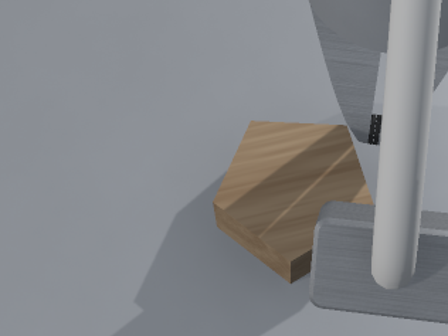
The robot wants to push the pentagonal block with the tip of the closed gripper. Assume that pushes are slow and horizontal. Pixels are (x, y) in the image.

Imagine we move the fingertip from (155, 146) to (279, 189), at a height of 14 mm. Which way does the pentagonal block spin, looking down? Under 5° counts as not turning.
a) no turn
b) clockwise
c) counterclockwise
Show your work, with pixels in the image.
In the image, it goes mostly right.
The center of mass is at (295, 195).
The push's line passes through the center of mass.
Pushing right, through the center of mass, slides it with almost no turn.
Answer: a
